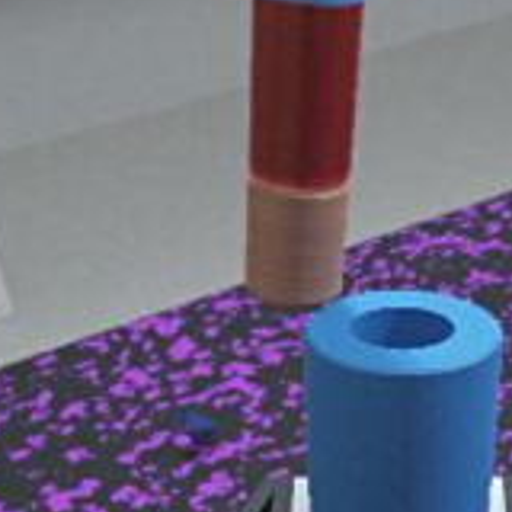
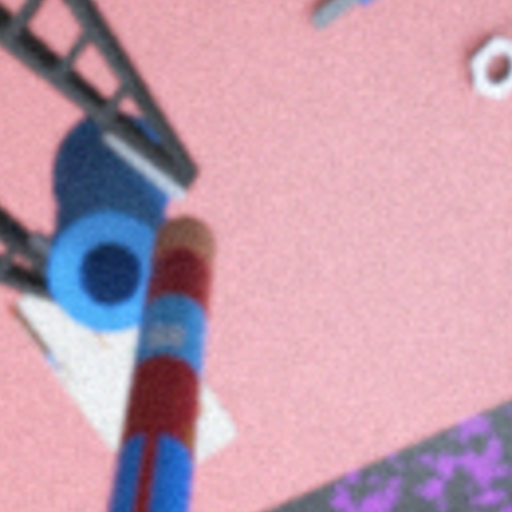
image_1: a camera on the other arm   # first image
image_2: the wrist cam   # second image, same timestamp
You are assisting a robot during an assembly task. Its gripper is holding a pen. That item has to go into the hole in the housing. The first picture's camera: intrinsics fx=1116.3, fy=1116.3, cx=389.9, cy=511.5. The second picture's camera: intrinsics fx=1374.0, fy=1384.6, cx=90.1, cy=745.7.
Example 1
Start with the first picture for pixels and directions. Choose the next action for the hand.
Swing the pen's rear end 5° left and 3° farther from the camera, pivoting on its leading end. Shift the pen 11.8 mm right and 7.2 mm closer to the camera. Then push it straight in.
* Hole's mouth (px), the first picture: [402, 327]
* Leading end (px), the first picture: [293, 291]
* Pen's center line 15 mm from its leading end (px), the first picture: [300, 156]
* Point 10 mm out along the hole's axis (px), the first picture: [404, 235]
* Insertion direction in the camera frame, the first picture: [-0.01, 0.84, 0.54]
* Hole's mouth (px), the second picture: [109, 275]
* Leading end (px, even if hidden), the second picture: [184, 244]
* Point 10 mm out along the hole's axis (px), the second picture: [109, 298]
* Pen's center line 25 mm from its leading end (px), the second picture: [175, 311]
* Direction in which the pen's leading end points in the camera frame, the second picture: [0.11, -0.68, 0.73]
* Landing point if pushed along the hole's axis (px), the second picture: [184, 241]
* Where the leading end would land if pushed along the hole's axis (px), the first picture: [293, 301]
